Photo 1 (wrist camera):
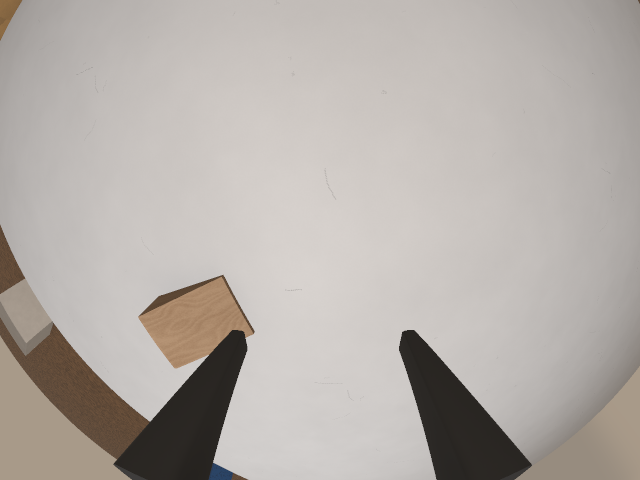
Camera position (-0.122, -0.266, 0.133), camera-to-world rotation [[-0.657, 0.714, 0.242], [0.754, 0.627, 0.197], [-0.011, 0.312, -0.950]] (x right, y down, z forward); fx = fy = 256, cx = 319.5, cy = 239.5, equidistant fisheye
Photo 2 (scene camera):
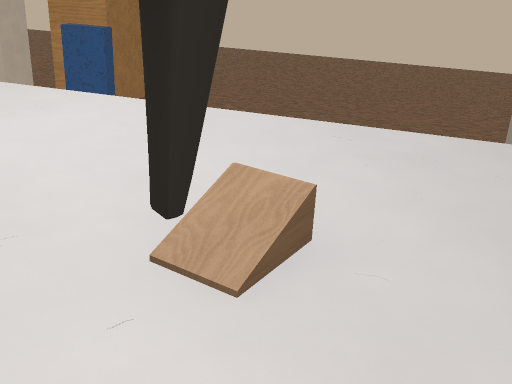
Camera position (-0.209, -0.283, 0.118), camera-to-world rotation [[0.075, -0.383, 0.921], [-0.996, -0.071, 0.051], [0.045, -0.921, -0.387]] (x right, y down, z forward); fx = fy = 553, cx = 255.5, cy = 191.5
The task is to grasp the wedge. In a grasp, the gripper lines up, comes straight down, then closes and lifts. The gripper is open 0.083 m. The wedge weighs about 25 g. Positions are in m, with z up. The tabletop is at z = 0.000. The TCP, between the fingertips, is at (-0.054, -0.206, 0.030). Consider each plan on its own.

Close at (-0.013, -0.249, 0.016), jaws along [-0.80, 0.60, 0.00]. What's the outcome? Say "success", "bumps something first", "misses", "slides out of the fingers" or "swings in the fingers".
bumps something first

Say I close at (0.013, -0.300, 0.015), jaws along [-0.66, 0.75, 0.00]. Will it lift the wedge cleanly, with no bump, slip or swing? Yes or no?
No

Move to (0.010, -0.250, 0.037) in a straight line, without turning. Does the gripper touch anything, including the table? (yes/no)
no

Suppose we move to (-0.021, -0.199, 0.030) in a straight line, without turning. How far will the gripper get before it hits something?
All the way
